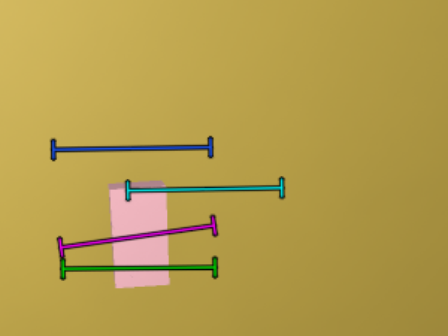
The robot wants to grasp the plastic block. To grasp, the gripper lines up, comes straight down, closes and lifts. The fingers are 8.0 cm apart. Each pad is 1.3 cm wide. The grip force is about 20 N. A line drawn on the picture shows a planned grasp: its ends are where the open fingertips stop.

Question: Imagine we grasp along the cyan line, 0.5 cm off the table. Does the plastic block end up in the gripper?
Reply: No
